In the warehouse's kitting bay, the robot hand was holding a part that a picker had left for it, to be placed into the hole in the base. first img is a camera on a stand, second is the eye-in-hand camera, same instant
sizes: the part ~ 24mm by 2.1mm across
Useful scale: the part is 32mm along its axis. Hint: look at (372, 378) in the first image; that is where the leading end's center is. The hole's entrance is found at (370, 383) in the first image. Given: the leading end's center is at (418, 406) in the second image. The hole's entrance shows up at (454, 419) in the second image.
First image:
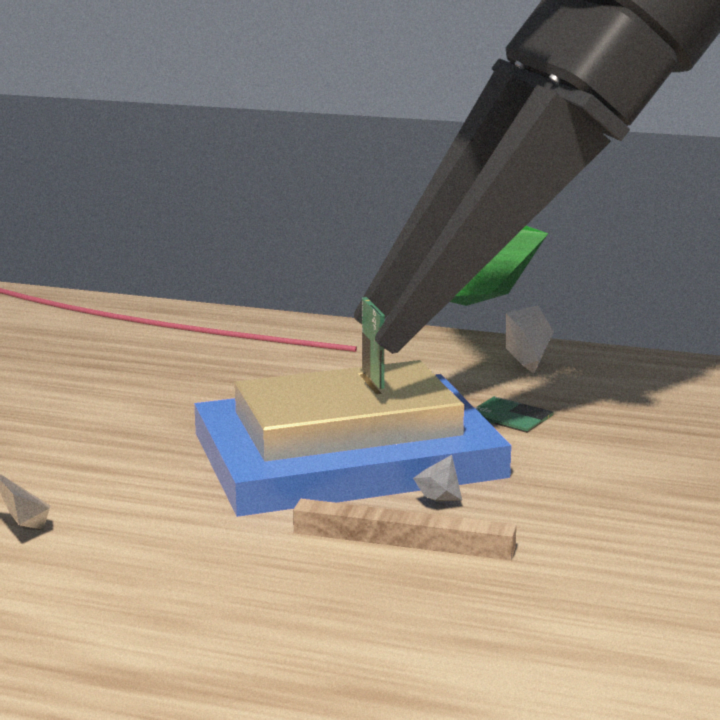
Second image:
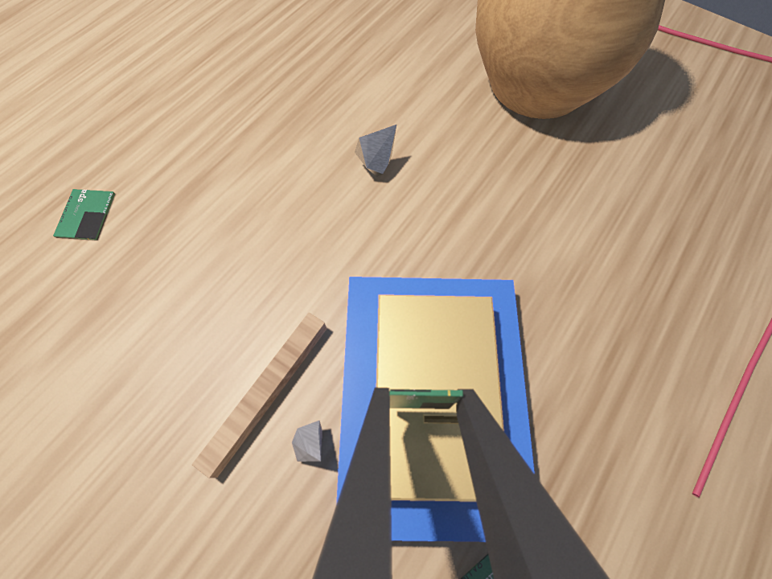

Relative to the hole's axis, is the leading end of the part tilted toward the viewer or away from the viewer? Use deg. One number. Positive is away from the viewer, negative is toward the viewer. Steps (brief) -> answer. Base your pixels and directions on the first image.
If it were straight, the part would be seen about 68° from end-on
It's seen about 68° from end-on
Its back end leans 68 - 68 = 0°
Answer: 0
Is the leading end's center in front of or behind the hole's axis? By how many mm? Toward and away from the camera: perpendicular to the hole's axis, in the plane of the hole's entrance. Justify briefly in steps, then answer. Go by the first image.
Leading end at (372, 378), hole at (370, 383)
Gap along the axis ≈ 8.4 mm
Pushed straight in, it lands at (372, 397)
Its miss has a component of 14.1 px toward the viewer
Scale that way ≈ 0.9 px/mm
Offset = 14.1 / 0.9 = 15.7 mm
Answer: 15.7 mm in front
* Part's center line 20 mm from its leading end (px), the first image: (373, 333)
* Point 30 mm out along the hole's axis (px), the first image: (370, 317)
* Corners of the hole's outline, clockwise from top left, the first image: (359, 373), (365, 372), (382, 393), (376, 393)
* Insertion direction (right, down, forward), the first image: [0.00, 0.93, 0.37]
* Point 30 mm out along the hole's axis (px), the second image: (467, 409)
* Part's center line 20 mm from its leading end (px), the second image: (423, 398)
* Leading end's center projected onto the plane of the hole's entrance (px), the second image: (417, 409)
